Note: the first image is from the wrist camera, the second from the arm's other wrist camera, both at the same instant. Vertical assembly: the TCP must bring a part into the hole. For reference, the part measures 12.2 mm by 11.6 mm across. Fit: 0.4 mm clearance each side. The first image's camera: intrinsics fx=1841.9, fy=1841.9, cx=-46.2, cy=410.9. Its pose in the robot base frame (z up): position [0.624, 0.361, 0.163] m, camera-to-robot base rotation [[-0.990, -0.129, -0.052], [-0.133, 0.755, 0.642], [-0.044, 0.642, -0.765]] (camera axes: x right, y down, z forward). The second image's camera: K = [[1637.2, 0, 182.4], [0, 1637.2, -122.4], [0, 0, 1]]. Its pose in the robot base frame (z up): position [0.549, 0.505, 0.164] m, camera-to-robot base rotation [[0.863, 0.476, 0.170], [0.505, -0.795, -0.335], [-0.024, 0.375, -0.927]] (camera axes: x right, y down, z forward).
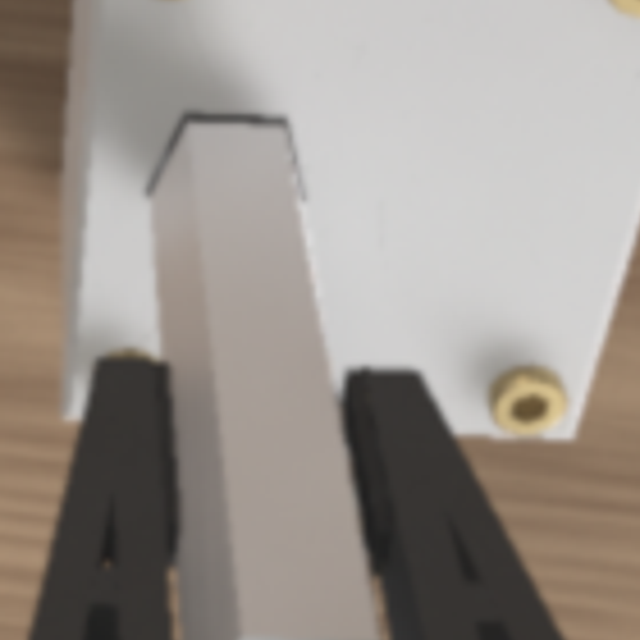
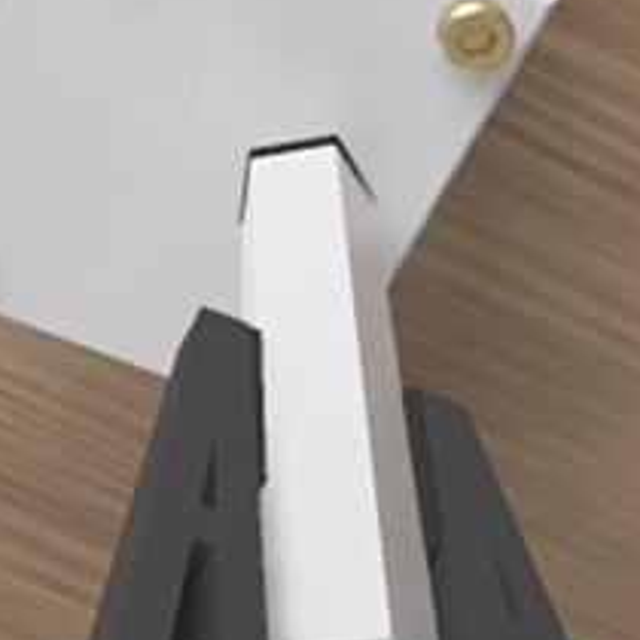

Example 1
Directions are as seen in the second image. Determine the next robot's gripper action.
It's lined up and straight, so push it straight in.
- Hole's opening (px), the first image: (227, 174)
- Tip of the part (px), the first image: (228, 180)
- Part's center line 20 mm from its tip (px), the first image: (249, 334)
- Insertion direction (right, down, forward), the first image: [0.04, -0.64, 0.77]
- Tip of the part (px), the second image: (303, 201)
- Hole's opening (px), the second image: (304, 193)
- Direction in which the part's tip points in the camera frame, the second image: [0.03, -0.38, 0.93]
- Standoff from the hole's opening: 1.1 mm
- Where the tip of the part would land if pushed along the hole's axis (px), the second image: (303, 194)
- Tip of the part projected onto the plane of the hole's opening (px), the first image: (227, 173)
